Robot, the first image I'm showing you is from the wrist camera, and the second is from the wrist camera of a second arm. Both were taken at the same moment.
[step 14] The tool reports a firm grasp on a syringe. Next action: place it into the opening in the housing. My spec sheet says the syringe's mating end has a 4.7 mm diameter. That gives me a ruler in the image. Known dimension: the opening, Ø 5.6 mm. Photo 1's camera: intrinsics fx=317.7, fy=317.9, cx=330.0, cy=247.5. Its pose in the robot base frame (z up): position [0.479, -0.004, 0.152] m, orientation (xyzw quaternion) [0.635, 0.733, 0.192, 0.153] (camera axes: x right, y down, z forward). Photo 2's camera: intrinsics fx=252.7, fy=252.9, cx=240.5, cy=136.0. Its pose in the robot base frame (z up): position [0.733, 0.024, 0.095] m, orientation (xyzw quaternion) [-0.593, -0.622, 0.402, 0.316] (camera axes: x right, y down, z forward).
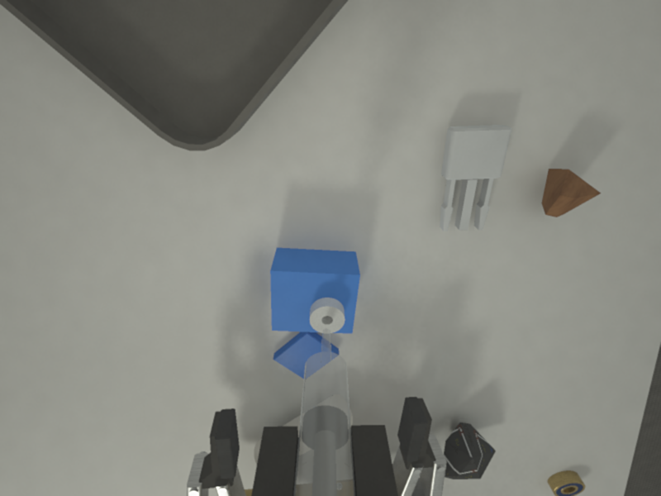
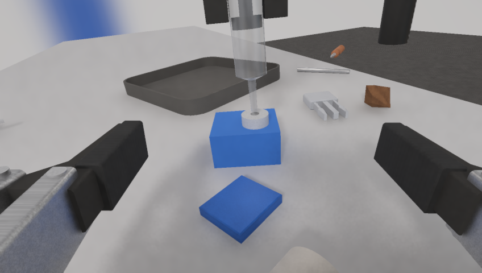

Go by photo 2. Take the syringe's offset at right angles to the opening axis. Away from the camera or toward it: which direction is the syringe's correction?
Away from the camera.
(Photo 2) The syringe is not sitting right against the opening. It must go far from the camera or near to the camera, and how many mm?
Far from the camera, by 4.1 mm.
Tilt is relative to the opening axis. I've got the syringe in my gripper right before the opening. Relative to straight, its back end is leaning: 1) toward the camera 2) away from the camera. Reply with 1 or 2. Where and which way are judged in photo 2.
2
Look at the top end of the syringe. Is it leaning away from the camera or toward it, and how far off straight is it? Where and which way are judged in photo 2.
Away from the camera, 2 degrees
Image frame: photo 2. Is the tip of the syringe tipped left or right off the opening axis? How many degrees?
1° right
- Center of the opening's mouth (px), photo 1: (327, 320)
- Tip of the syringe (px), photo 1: (326, 331)
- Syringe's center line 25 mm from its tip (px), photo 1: (325, 371)
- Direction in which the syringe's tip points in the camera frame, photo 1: [0.00, -0.44, 0.90]
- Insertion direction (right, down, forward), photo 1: [-0.02, -0.48, 0.88]
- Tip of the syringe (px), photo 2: (254, 111)
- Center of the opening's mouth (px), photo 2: (254, 113)
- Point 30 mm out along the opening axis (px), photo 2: (251, 66)
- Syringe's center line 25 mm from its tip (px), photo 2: (250, 70)
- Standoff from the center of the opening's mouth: 3.6 mm
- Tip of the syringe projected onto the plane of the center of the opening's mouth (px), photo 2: (254, 116)
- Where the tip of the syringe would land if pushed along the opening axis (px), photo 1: (326, 326)
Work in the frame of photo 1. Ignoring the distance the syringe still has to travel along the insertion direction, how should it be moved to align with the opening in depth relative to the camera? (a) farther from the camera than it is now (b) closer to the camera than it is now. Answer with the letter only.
b
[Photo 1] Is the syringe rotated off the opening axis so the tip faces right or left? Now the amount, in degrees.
1° right
